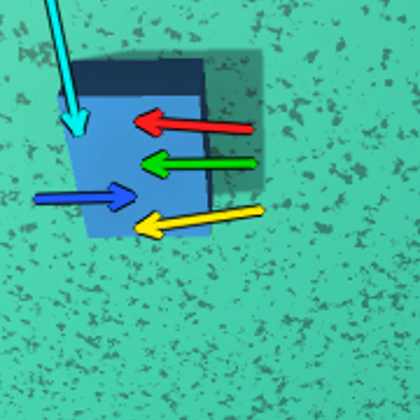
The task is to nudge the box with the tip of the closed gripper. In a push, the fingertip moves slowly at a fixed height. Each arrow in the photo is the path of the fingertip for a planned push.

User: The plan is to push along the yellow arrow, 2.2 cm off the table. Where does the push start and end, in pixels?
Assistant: From (260, 210) to (139, 228)

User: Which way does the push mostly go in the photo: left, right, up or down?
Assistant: left

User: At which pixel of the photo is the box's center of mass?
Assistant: (143, 151)

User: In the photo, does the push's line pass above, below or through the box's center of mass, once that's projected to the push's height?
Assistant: Below it

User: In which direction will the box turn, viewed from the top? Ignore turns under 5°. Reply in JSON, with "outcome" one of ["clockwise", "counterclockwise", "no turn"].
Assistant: {"outcome": "clockwise"}
